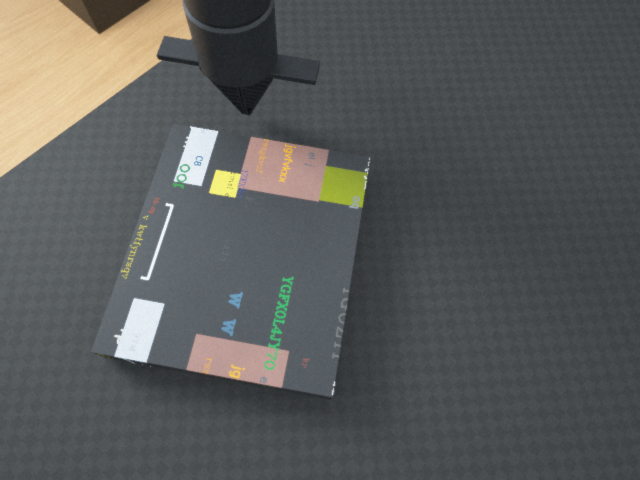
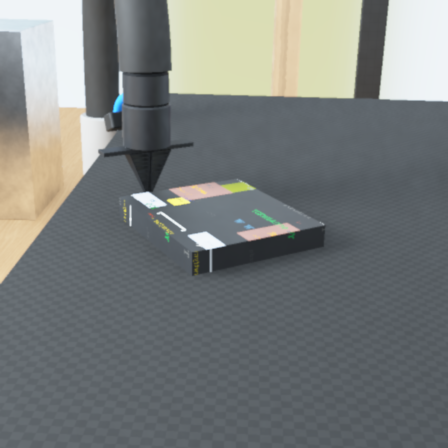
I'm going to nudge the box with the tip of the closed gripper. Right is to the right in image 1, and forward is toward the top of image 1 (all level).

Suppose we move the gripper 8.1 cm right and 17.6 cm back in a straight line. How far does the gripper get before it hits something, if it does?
About 3.9 cm
